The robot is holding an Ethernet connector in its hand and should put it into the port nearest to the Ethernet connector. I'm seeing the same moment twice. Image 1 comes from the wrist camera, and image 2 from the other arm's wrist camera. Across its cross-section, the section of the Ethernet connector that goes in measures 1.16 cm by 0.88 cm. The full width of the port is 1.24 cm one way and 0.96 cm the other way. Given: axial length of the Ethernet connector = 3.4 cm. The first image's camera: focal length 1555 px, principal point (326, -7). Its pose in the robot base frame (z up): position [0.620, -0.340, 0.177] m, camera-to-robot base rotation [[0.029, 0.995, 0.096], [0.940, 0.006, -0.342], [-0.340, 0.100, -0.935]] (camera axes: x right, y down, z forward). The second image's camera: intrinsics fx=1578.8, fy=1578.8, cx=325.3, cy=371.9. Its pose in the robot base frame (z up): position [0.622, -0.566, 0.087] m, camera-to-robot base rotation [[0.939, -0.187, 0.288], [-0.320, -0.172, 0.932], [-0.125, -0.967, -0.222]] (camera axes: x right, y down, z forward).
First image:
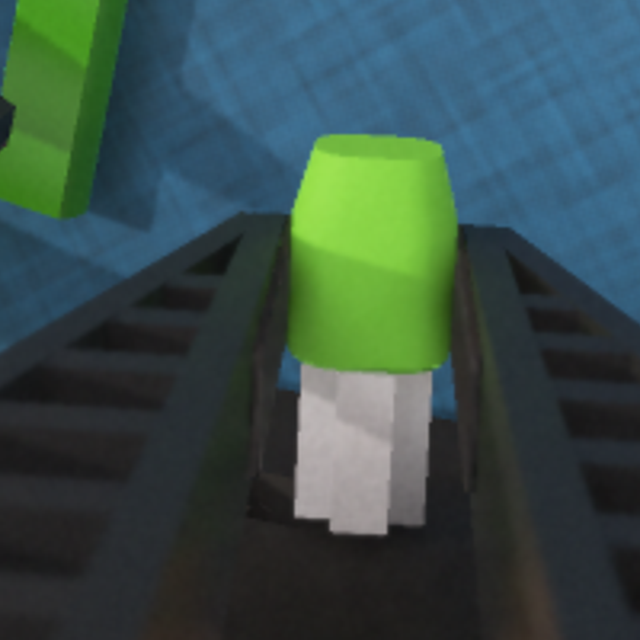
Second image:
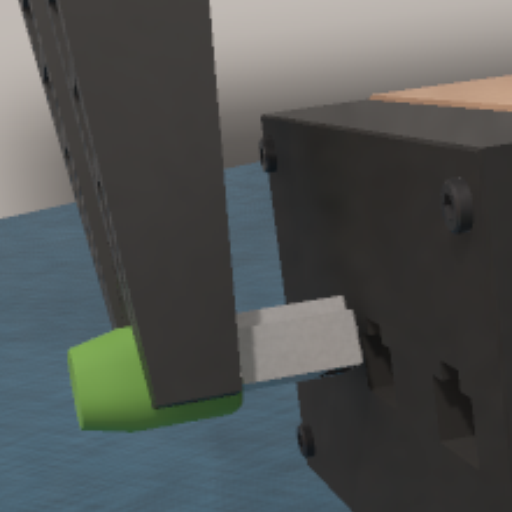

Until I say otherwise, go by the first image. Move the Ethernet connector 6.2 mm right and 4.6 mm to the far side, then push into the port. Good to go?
Not yet. That move goes the wrong way. Twist the Ethernet connector 17° clockwise, as seen from its rear end. Move the Ethernet connector 6.2 mm left and 4.6 mm to the far side. Then slide it straight in.
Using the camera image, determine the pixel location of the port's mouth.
(293, 496)
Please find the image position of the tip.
(359, 507)
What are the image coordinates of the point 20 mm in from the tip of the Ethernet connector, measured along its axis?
(370, 296)
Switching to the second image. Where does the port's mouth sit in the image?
(378, 369)
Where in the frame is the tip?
(348, 341)
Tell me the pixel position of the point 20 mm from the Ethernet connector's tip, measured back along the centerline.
(189, 369)
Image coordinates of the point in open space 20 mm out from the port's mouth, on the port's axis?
(214, 399)
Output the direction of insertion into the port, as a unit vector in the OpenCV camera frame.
[0.96, -0.17, 0.21]
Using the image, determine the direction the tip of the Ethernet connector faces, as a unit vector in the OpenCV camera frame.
[0.96, -0.17, 0.21]
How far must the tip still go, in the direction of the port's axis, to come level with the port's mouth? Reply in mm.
1.5 mm
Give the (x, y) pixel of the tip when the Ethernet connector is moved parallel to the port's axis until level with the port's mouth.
(360, 339)
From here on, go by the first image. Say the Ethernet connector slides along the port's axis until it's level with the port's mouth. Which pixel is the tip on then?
(358, 522)
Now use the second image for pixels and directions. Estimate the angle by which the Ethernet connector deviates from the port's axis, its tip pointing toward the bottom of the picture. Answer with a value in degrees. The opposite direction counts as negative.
0
